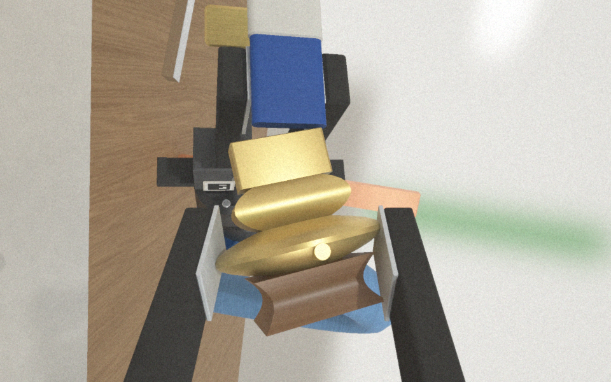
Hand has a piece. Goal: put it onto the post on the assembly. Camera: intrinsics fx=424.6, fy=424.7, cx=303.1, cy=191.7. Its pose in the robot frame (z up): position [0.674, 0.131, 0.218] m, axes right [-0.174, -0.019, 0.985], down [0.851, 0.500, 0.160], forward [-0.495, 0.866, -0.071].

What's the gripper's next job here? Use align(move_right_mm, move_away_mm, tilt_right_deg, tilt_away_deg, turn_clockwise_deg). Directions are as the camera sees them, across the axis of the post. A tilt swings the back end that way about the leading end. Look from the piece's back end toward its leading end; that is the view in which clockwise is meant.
align(5.4, -3.1, -11, -5, 0)
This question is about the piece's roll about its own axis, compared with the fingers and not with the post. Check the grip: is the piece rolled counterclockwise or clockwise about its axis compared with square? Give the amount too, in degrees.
clockwise, 14°
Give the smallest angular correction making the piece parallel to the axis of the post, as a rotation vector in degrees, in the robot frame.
[-2, 10, -5]
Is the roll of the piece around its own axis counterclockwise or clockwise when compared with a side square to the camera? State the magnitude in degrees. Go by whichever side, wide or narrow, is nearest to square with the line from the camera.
clockwise, 13°
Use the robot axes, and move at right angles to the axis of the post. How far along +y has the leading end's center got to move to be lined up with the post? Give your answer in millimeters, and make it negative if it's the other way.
-3
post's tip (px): [289, 125]
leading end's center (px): [274, 139]
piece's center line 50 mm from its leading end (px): [308, 282]
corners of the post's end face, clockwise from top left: [253, 122], [327, 124], [323, 129], [251, 127]
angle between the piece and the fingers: 48°
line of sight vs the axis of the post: 70°
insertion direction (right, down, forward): [-0.05, -0.98, 0.19]
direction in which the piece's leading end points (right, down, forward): [-0.23, -0.97, 0.10]
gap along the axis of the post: 4 mm
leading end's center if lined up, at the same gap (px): [290, 135]
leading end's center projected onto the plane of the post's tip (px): [274, 129]
